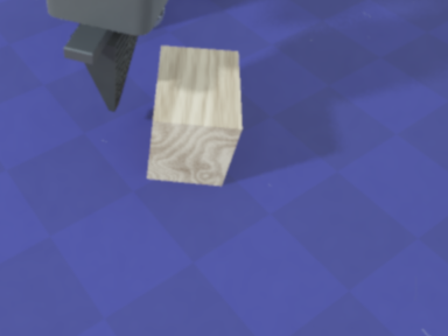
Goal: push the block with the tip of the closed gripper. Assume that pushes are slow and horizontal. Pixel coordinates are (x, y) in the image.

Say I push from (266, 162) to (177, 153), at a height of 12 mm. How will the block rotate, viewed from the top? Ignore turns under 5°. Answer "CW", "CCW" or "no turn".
CW
